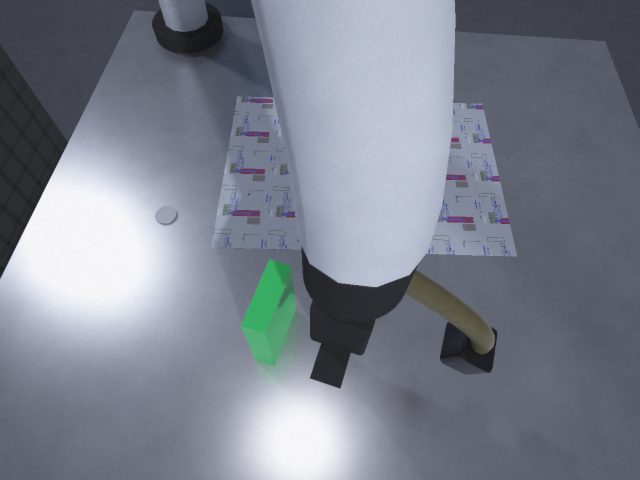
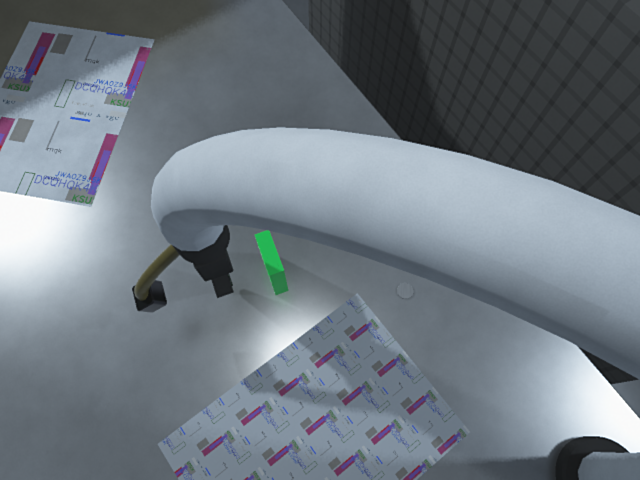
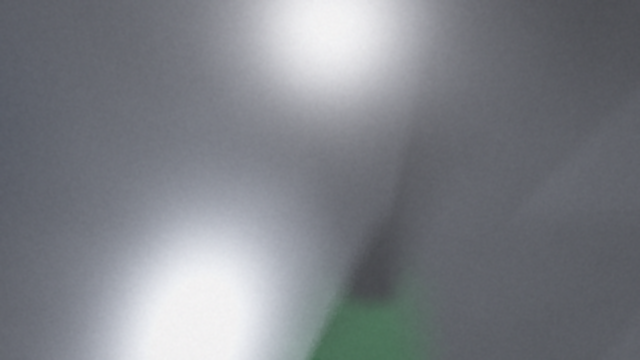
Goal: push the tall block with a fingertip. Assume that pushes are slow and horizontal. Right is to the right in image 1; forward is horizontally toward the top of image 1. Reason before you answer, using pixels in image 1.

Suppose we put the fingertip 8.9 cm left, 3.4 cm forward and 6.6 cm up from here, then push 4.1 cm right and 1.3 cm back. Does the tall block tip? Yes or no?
Center of mass: (272, 316)
Path: (221, 284) to (277, 302)
The push is 7.8 cm up, and the edge of the base is 0.9 cm past the center of mass.
Tipping takes table friction over about 0.1, and most tables have more.
Answer: Yes
